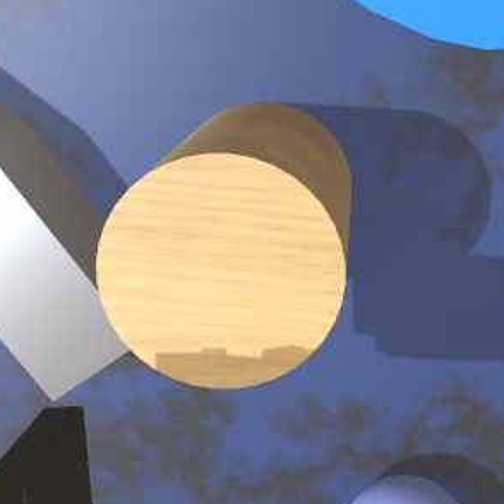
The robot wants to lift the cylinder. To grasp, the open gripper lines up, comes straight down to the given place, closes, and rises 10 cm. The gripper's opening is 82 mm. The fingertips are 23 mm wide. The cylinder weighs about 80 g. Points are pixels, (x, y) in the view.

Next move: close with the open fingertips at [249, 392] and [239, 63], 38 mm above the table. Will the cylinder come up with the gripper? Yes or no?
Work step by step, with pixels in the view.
Way in: clear.
The fingers overlap it by 31 mm from their tips.
Width at the pads: 49 mm
Once gripped, the pads press on it head-on.
Weight: about 80 g
Center of mass: [246, 223], 0 mm horizontally from the middle of where it's gripped
The pads can hold that.
Answer: Yes
